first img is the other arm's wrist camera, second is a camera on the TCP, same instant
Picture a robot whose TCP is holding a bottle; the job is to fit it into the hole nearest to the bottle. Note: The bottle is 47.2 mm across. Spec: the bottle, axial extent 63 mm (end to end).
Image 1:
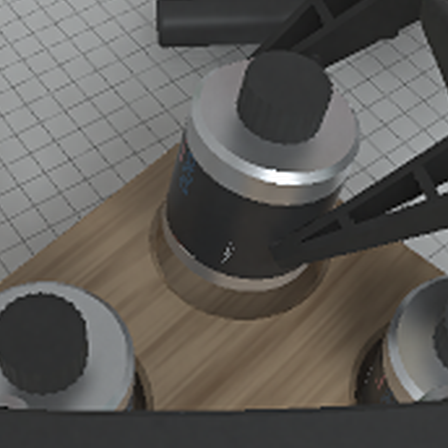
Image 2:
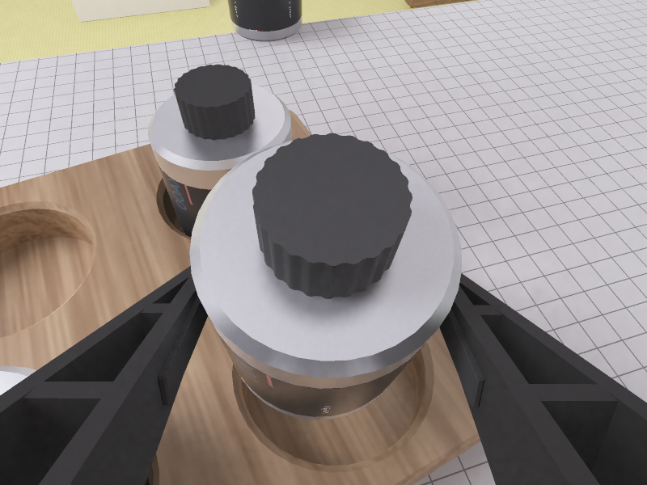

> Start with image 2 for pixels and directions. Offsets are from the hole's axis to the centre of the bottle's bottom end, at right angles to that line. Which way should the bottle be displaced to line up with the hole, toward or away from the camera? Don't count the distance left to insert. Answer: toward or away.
toward
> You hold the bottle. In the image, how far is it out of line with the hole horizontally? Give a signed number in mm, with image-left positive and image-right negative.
+4.8 mm
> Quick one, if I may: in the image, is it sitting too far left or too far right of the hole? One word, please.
left
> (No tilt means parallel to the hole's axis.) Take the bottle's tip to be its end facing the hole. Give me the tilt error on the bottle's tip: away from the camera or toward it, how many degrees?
Away from the camera, 9°
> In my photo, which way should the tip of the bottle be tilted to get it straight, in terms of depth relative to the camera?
Toward the camera
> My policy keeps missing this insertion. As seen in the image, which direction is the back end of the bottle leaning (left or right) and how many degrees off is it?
Right, 2 degrees
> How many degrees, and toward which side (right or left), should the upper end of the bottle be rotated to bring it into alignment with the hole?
2° to the left
